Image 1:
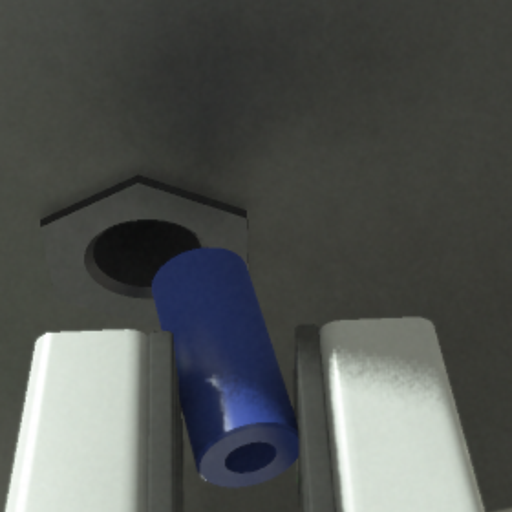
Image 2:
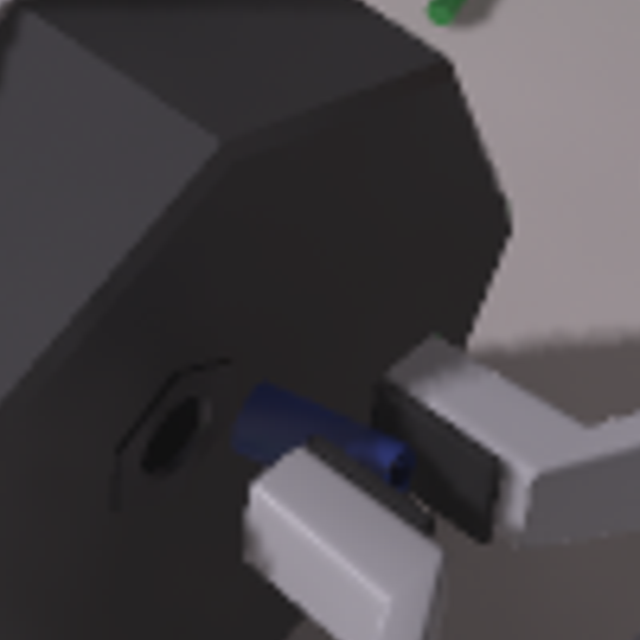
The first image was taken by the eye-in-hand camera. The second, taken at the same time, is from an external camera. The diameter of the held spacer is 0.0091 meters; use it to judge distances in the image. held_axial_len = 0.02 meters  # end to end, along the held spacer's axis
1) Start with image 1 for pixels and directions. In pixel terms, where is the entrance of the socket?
[147, 260]
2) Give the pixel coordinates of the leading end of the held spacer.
[199, 281]
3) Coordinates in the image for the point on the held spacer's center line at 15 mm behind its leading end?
[237, 411]
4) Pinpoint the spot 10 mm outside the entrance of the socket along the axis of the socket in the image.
[147, 343]
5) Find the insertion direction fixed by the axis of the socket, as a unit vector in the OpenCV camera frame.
[-0.02, -0.78, 0.63]
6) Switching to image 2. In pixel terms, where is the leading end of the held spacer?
[251, 416]
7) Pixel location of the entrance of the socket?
[176, 438]
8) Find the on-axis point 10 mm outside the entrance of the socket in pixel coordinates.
[238, 483]
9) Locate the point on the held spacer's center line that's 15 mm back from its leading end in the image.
[362, 466]
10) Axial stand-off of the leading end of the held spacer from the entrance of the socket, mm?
7.0 mm
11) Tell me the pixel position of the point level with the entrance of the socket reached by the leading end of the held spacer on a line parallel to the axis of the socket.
[208, 385]
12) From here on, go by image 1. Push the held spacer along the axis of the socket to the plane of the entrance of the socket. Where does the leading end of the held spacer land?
[198, 223]
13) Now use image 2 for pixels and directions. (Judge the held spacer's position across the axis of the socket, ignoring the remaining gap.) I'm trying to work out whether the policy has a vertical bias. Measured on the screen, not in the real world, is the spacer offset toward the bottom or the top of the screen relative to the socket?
Top
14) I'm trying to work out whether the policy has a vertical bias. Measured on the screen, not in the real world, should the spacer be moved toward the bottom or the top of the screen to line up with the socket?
Bottom
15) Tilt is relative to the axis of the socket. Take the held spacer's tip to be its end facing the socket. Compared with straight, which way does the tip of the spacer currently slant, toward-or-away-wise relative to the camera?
Toward the camera
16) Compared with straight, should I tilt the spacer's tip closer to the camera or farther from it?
Farther from the camera.
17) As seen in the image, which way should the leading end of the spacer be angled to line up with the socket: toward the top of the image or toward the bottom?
top
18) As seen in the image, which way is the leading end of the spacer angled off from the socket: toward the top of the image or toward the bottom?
bottom
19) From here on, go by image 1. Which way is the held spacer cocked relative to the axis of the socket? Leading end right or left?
Left
